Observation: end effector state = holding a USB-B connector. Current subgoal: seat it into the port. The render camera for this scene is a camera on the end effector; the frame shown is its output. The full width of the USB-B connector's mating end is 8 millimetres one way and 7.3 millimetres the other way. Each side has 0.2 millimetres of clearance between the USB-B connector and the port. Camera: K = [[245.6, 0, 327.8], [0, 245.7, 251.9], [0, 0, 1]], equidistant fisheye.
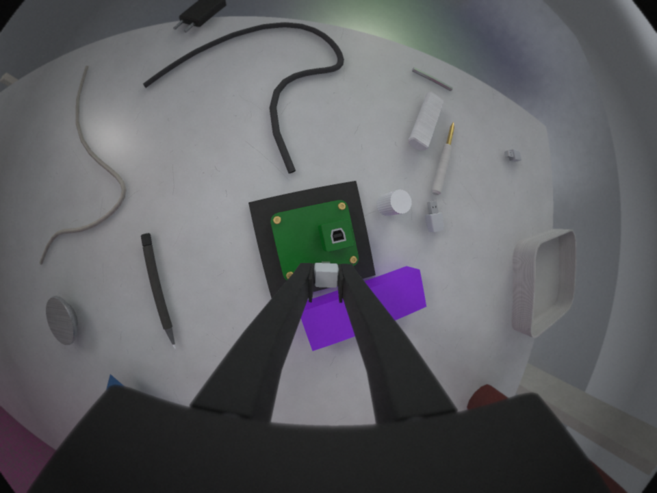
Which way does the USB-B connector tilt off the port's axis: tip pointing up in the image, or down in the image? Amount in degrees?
up, 7°
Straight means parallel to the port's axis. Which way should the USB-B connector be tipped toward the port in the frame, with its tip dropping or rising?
dropping
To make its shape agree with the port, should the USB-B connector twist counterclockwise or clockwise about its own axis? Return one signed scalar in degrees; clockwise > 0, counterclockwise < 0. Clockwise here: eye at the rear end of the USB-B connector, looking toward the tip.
-15
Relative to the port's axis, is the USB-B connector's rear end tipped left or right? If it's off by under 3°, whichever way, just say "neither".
left
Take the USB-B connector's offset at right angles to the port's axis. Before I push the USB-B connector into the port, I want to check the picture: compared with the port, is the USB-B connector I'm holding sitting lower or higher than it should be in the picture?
lower
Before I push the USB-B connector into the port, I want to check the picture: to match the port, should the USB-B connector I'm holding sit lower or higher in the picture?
higher
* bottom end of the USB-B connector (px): [325, 266]
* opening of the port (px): [337, 235]
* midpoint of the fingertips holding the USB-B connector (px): [326, 274]
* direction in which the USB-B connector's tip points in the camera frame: [-0.03, -0.21, 0.98]
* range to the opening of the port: 18.3 cm
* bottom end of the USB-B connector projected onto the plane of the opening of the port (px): [322, 264]
